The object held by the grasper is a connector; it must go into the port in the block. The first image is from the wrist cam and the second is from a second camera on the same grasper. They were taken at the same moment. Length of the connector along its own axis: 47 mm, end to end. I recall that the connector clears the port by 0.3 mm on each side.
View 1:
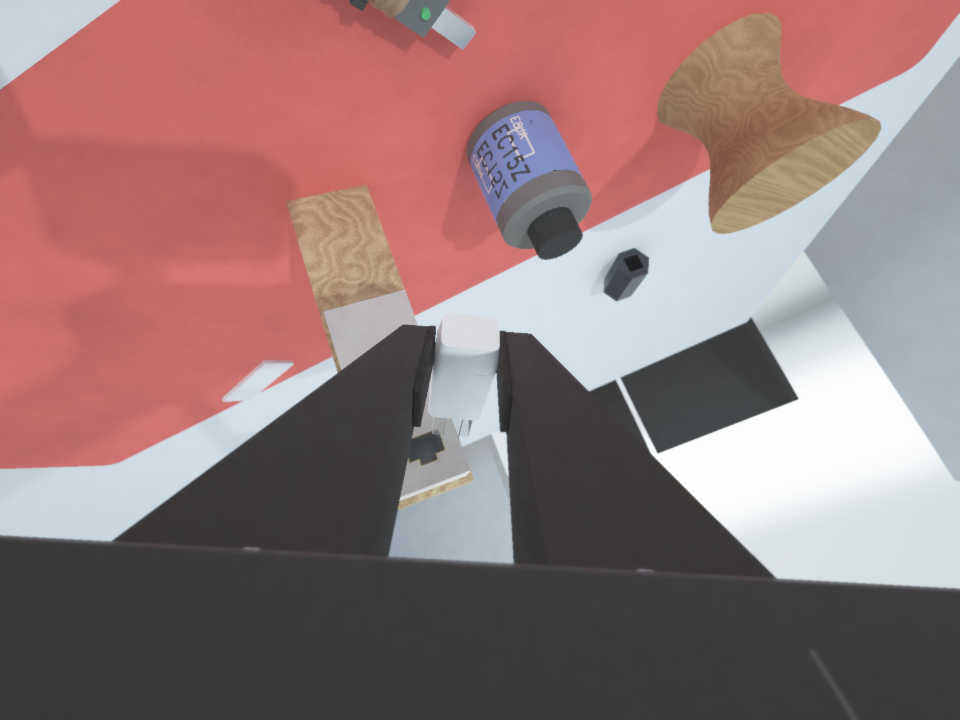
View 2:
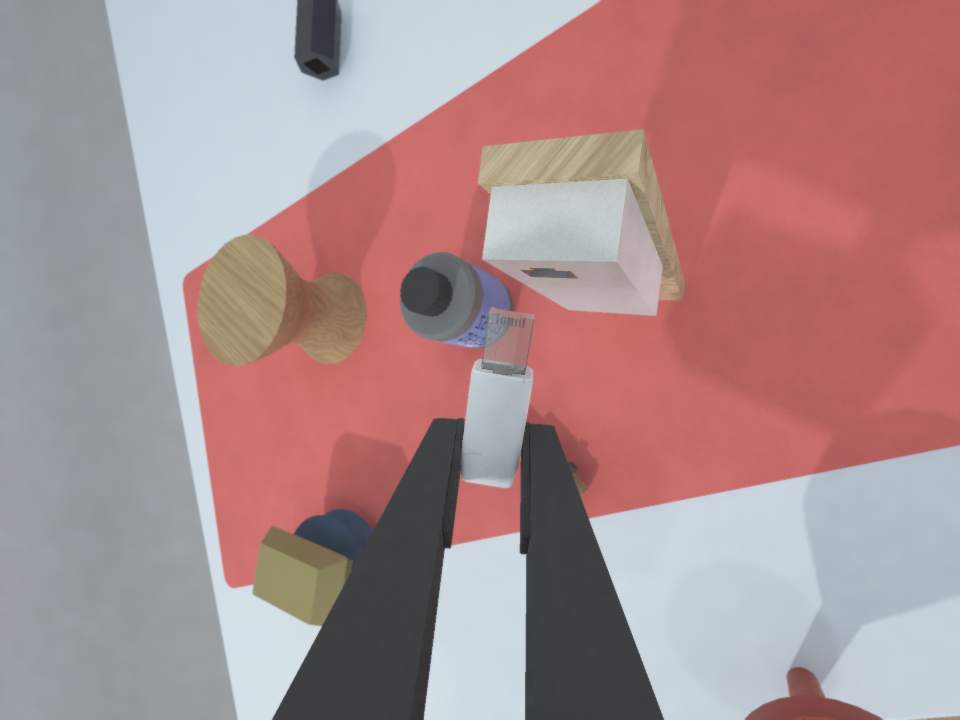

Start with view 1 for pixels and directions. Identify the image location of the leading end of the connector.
(450, 426)
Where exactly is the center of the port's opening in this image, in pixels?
(424, 445)
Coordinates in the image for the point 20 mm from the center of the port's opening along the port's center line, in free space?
(425, 434)
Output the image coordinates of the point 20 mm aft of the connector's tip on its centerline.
(457, 392)
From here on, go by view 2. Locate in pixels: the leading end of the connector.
(511, 313)
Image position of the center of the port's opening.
(549, 274)
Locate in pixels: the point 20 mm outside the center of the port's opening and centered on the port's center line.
(538, 354)
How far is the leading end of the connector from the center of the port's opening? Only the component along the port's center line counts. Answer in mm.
10.2 mm
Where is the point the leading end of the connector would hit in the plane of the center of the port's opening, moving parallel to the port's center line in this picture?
(516, 274)
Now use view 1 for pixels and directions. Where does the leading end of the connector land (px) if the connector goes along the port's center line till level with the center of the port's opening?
(448, 432)
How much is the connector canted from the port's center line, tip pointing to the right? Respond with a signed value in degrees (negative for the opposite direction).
-1.9
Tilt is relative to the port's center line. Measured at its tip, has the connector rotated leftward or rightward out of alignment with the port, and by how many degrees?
Leftward, 1.9°
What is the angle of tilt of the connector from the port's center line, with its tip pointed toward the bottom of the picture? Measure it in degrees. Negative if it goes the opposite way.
+17.6
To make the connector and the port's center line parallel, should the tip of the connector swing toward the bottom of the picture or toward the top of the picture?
Up
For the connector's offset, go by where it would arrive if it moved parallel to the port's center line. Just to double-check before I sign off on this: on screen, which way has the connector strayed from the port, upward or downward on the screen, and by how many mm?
Upward, 4.6 mm
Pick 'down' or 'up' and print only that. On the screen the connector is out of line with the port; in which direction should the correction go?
down
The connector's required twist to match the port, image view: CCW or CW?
CCW
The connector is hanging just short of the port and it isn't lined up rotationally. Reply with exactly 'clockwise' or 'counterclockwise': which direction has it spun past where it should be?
clockwise
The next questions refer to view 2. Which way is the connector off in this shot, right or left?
It's off to the left.
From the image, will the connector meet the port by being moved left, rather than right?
No
